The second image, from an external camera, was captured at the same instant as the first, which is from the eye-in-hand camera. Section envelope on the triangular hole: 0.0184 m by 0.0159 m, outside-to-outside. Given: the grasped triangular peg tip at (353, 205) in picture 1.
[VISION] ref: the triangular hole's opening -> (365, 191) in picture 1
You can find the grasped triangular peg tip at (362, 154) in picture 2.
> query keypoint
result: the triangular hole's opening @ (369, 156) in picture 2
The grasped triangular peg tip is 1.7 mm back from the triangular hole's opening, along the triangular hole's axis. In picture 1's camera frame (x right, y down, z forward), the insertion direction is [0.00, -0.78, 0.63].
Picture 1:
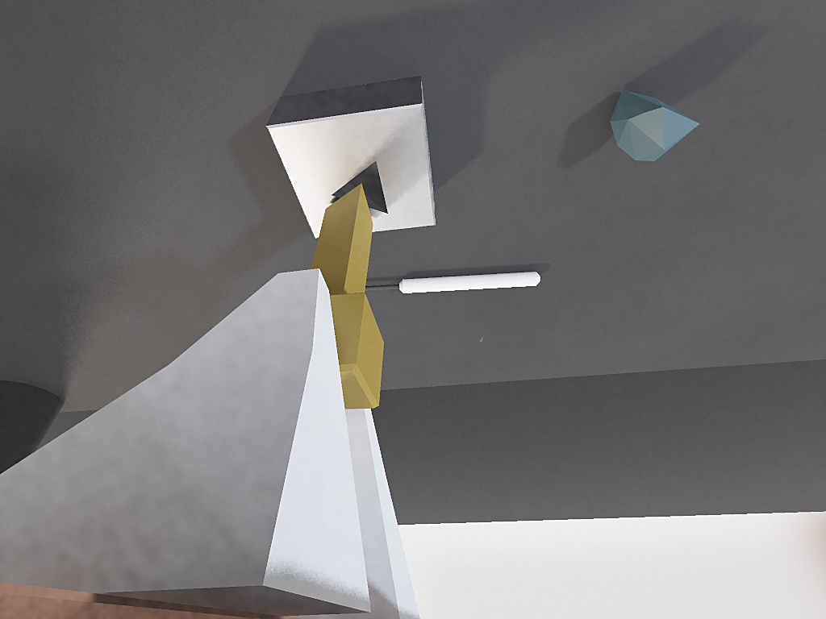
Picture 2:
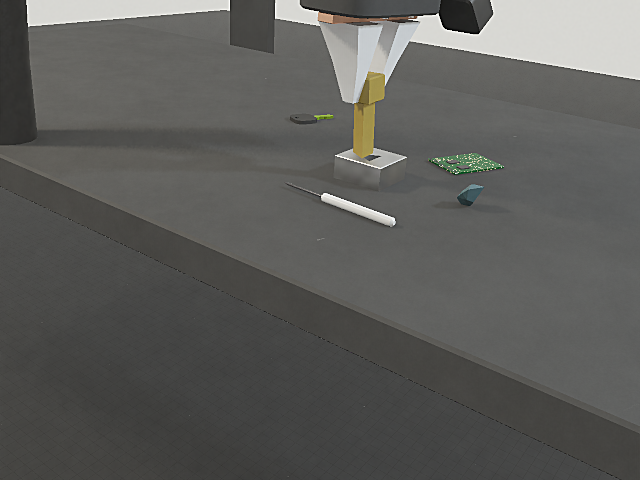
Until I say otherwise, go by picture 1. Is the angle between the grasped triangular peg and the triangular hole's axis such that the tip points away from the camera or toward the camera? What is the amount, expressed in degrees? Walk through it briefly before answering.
Tip at (353, 205)
30 mm back along its center line: (340, 280)
If it were straight, that would be at (342, 276)
The difference has a component of 4.7 px away from the camera
At about 2.62 px/mm, that's 4.7 / 2.62 = 1.8 mm
Its rear end leans asin(1.8 / 30) = 3° that way, so its tip points toward the camera
So: toward, 3°
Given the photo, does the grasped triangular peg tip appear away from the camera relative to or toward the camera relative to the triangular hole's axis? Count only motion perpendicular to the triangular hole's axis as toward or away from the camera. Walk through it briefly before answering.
Picture 1: tip at (353, 205), triangular hole at (365, 191)
Picture 2: tip at (362, 154), triangular hole at (369, 156)
Let g be the gap along the axis, d the offset away from picture 1's camera, and s the offset to the right in picture 1
s ≈ -2.8 mm
In picture 1 it looks 5.0 mm out along the axis: 0.56 g + 0.83 d + 0.02 s = 5.0
In picture 2 it looks 1.3 mm out along the axis: 0.95 g - 0.19 d - 0.25 s = 1.3
Solving: g = 1.6 mm, d = 5.0 mm
So: away
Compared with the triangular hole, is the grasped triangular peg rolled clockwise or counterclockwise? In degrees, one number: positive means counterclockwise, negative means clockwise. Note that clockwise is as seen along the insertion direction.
0
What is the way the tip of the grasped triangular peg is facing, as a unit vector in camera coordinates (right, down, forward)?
[0.02, -0.81, 0.59]
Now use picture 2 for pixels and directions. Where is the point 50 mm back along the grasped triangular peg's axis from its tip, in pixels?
(364, 89)
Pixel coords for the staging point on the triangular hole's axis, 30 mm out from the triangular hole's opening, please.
(373, 118)
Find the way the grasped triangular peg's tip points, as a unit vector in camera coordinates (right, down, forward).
[0.00, 0.89, 0.45]
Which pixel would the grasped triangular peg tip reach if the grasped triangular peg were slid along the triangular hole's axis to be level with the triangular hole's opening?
(362, 156)
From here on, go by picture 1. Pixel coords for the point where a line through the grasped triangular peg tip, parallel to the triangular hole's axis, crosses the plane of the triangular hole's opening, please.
(354, 202)
